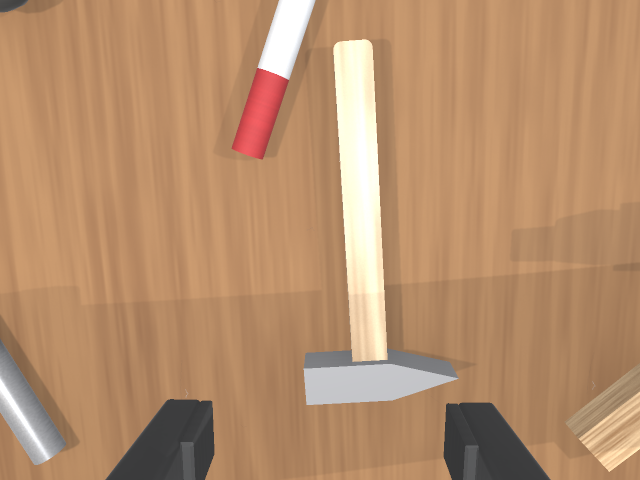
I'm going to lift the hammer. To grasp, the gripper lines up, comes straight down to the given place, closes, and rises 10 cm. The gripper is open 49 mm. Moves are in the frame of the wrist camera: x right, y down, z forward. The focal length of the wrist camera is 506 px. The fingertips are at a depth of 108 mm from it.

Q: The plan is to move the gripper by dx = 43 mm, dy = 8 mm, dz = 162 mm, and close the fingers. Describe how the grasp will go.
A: A finger hits the hammer on the way in.

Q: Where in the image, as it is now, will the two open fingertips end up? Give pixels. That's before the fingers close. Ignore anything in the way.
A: (358, 330) and (450, 331)
